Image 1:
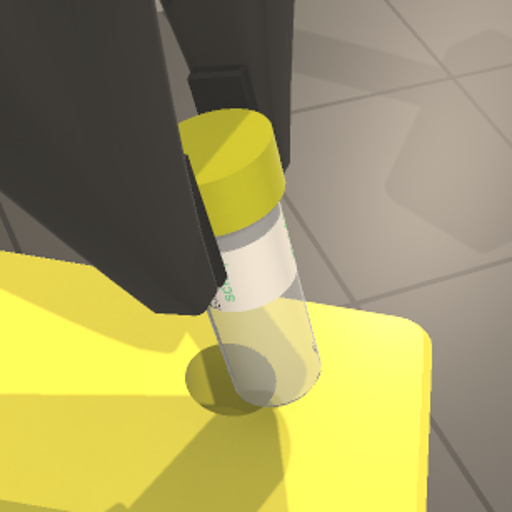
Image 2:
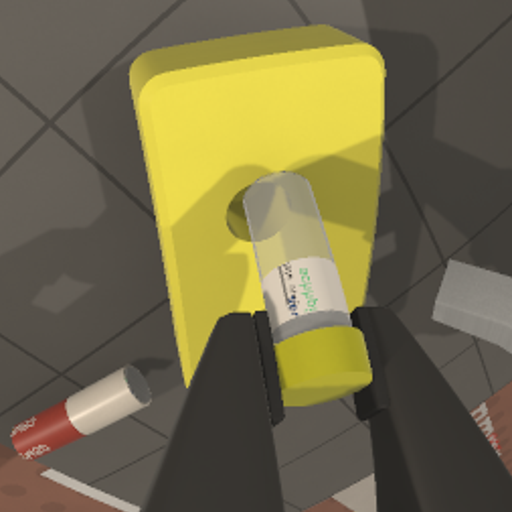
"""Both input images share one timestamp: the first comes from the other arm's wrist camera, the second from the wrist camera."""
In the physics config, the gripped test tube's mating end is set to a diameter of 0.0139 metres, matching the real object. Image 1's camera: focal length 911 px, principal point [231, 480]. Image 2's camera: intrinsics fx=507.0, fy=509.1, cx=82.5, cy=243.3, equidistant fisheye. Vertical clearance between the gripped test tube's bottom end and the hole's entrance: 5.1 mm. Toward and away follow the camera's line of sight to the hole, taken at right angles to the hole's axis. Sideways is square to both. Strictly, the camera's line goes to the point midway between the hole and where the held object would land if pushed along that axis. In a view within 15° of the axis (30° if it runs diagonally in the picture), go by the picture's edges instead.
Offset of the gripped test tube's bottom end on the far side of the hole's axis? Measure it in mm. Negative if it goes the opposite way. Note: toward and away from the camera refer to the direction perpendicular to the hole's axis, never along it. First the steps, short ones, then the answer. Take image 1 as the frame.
Image 1: tip at [278, 377], hole at [230, 378]
Image 2: tip at [276, 192], hole at [259, 213]
Let g be the gap along the axis, d the offset away from image 1's camera, and s the offset to the right in image 1
s ≈ 7.4 mm
In image 1 it looks 1.1 mm out along the axis: 0.62 g + 0.78 d - 0.03 s = 1.1
In image 2 it looks -1.8 mm out along the axis: 0.59 g - 0.31 d - 0.74 s = -1.8
Solving: g = 5.0 mm, d = -2.3 mm
Answer: -2.3
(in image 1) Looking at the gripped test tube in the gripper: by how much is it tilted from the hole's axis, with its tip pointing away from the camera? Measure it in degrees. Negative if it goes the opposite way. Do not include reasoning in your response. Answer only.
-6
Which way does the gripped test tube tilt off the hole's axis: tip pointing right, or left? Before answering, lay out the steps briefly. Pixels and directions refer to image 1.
Tip at [278, 377]
30 mm back along its center line: [228, 215]
If it were straight, that would be at [307, 231]
The difference has a component of 81.2 px left
At about 7.73 px/mm, that's 81.2 / 7.73 = 10.5 mm
Its back end leans asin(10.5 / 30) = 20° that way, so its tip points right
Answer: Right
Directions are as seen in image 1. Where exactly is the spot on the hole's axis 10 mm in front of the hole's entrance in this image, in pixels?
[236, 338]
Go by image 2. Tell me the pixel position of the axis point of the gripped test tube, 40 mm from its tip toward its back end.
[322, 389]
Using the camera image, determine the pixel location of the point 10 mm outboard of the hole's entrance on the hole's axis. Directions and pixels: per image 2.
[273, 239]
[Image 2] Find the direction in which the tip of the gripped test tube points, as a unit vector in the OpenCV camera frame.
[0.00, -0.83, 0.56]
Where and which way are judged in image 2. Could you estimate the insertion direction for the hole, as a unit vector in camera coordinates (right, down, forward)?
[-0.01, -0.56, 0.83]
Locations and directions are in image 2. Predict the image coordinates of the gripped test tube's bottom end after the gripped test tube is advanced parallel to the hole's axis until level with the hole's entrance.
[267, 180]
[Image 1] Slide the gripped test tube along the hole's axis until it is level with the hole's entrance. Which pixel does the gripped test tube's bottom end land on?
[274, 397]
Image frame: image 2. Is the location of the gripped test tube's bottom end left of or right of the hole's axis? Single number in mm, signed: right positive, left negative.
+5.2
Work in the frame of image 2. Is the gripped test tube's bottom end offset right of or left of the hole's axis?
Right
